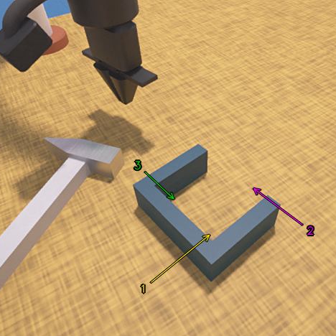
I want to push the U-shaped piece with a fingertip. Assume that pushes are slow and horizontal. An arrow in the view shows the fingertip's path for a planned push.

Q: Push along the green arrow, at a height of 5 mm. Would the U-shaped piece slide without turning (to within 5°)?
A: Yes.
